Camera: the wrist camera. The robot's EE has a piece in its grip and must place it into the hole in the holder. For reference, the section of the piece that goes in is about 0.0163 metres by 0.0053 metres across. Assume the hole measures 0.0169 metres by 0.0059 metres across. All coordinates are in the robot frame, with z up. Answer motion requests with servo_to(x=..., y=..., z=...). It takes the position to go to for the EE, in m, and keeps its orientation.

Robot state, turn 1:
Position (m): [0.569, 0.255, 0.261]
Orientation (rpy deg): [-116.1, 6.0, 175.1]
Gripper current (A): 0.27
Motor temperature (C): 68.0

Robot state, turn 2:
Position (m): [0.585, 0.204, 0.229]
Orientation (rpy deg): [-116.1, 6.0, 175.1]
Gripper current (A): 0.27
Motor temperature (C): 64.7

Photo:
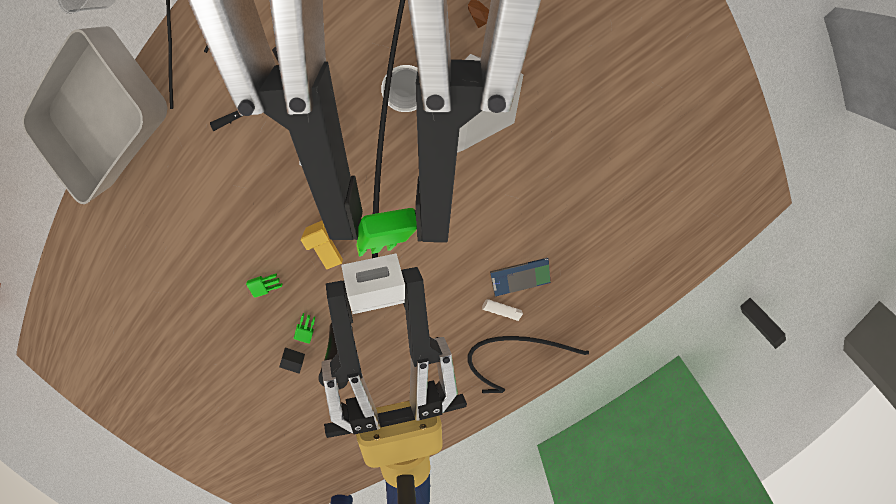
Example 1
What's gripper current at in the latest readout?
0.27 A
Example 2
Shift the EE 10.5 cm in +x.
servo_to(x=0.690, y=0.204, z=0.229)
